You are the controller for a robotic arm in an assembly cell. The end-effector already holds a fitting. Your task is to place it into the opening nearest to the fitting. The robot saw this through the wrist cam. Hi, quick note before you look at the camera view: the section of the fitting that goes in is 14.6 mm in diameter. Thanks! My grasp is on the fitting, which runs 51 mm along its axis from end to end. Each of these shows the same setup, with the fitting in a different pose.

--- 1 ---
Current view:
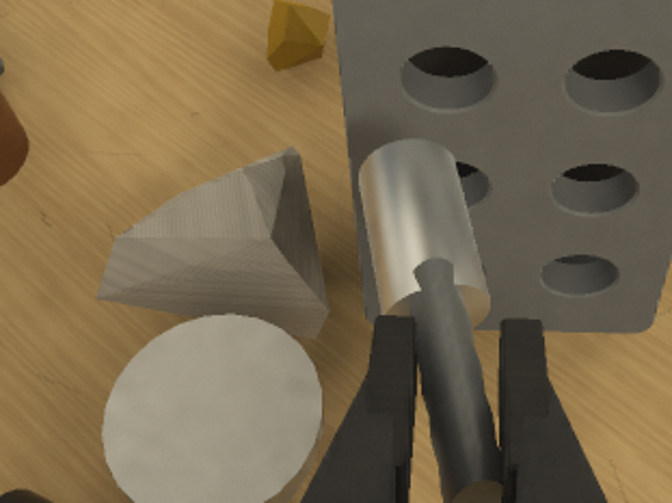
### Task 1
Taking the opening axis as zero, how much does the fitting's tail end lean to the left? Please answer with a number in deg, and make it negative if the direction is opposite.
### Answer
-12
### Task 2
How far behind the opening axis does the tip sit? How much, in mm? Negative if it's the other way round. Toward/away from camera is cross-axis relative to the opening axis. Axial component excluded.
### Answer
+1
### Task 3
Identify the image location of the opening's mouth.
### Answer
(447, 81)

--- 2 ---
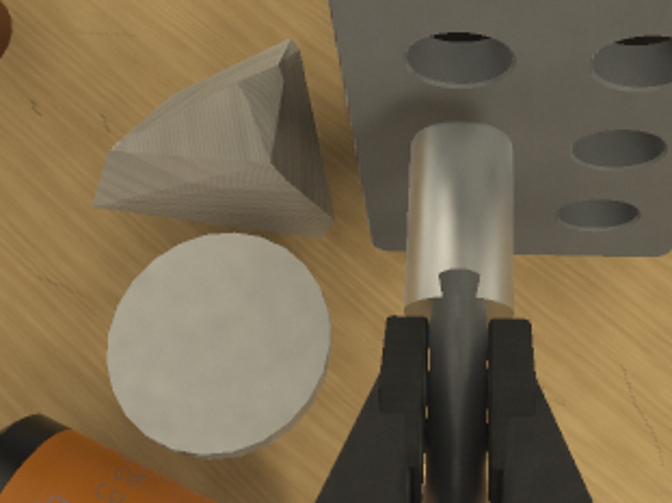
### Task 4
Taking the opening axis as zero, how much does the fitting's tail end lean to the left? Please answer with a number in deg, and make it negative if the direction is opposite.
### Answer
0
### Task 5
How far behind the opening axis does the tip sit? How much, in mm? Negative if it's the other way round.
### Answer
+8
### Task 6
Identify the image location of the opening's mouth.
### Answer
(459, 61)

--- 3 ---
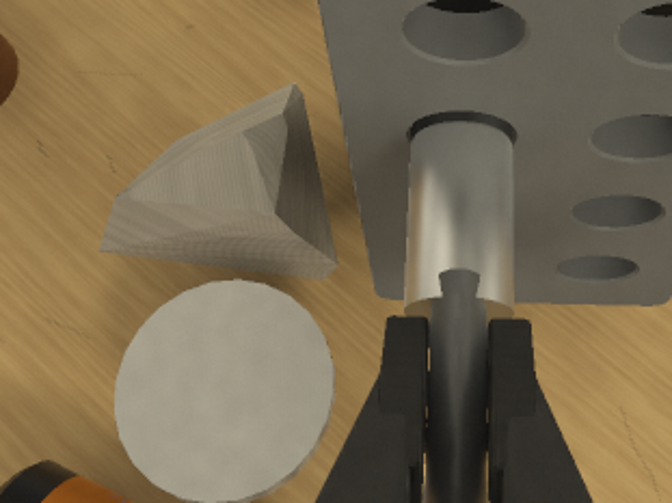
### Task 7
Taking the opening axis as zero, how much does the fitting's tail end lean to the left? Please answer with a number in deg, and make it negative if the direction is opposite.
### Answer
0
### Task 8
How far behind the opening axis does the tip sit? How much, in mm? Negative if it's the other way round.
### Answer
0
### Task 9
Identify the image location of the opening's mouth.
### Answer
(461, 136)

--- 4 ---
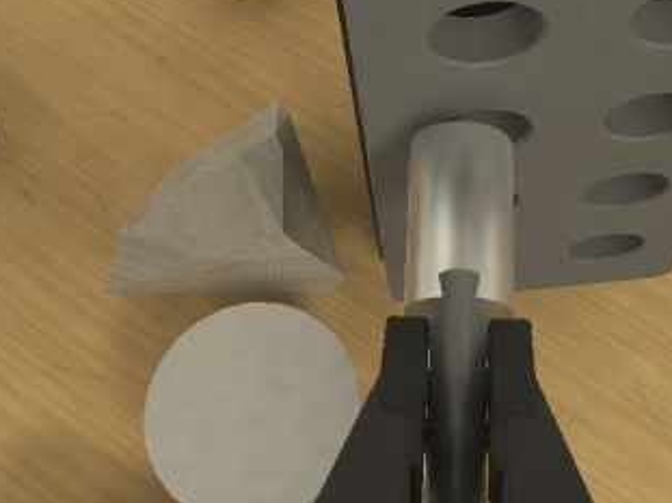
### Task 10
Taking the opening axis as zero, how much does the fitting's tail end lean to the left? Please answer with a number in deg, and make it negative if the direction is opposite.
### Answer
+7
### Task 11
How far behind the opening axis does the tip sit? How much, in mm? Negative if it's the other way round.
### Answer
-5
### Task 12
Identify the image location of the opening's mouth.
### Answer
(480, 134)

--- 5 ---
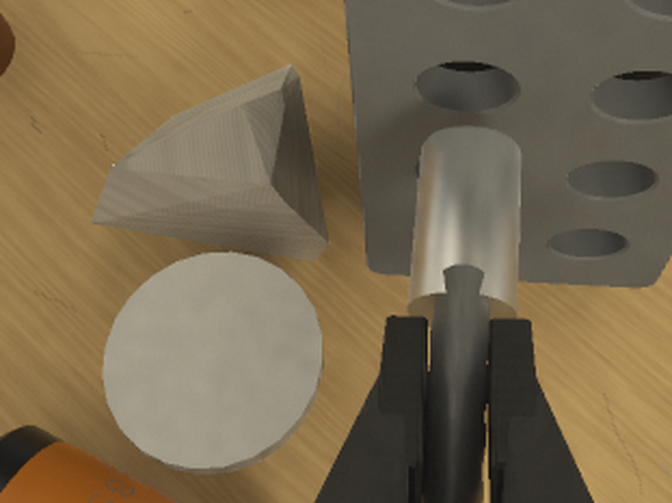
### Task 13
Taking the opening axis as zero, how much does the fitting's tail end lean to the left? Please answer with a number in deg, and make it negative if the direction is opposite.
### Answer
+1
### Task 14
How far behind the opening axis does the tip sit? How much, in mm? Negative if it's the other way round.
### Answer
+3
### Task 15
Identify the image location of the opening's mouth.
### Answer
(466, 89)

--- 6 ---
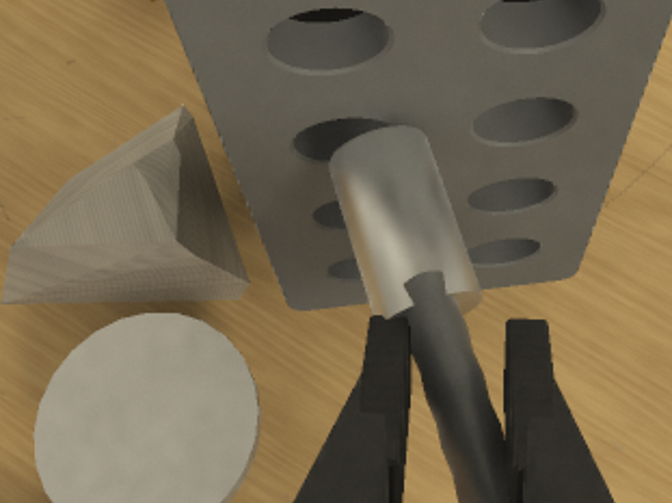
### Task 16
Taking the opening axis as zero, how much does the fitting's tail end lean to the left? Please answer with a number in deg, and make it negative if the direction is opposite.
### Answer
-11
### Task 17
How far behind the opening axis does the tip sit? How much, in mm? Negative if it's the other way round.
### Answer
-1
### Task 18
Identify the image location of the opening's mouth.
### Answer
(345, 143)

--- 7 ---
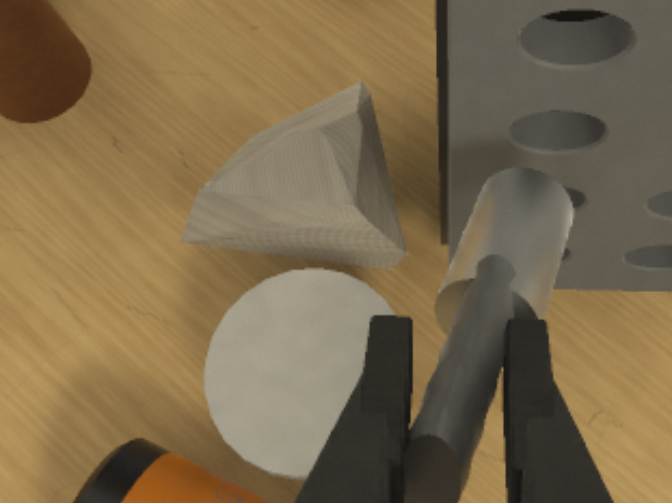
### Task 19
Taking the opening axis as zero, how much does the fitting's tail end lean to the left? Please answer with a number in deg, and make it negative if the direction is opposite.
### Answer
+13
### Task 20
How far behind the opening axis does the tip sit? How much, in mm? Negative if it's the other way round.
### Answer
+1
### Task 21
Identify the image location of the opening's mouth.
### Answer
(557, 133)
